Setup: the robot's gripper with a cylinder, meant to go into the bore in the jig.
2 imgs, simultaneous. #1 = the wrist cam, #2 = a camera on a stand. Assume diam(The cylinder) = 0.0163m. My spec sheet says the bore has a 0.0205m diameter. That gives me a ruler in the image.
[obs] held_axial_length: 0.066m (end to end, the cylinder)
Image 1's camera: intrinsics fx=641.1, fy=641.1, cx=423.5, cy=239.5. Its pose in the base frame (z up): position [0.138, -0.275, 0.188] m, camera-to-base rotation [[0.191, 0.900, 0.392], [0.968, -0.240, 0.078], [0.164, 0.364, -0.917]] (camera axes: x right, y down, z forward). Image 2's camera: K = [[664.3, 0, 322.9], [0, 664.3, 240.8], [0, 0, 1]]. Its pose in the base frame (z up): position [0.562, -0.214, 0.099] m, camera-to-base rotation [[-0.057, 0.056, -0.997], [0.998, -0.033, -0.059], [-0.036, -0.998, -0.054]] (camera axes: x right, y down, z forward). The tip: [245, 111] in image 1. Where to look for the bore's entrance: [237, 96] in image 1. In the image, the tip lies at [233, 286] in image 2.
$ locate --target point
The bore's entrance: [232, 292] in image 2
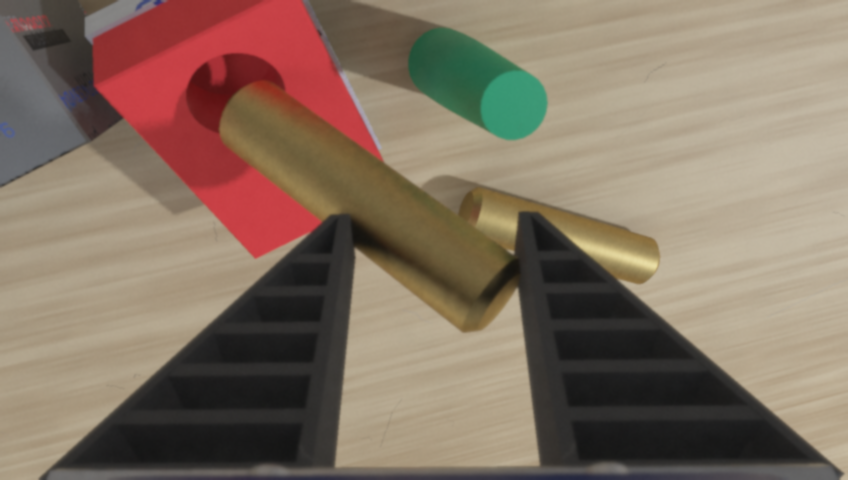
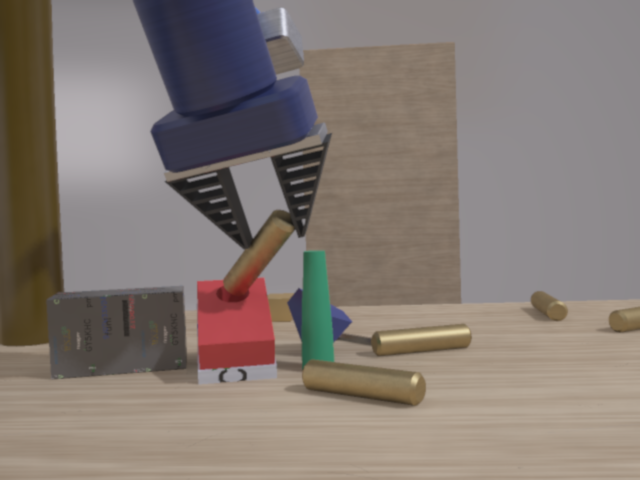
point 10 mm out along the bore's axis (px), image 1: [245, 124]
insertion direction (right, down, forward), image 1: [-0.34, -0.71, 0.62]
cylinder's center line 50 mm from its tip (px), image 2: [272, 236]
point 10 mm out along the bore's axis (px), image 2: [232, 279]
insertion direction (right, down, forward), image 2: [-0.05, 0.86, 0.51]
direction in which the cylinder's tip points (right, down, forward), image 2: [-0.52, 0.62, 0.59]
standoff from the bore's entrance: 5.0 mm
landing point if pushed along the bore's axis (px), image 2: [233, 293]
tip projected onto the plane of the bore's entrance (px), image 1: [241, 97]
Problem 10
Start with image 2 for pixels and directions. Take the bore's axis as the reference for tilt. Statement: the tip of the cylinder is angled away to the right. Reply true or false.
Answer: false
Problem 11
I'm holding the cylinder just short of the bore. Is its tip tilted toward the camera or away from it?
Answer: Away from the camera.
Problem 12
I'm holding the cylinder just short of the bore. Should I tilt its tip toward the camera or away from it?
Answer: Toward the camera.
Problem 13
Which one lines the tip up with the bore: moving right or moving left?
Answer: left
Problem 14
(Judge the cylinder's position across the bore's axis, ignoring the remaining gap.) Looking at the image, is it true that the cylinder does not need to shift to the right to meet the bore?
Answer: Yes
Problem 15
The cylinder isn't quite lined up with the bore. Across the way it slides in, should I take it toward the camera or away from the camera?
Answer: away
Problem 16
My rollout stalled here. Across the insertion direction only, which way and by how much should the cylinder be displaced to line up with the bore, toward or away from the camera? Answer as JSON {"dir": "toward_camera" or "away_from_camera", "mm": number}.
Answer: {"dir": "away_from_camera", "mm": 0.8}
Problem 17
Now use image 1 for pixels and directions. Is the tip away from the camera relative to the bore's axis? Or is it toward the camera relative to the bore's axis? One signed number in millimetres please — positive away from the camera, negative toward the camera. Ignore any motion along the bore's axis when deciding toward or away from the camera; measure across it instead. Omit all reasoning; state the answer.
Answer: 0.6
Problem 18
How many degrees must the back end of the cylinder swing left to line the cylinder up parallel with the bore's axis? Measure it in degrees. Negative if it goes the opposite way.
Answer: 30
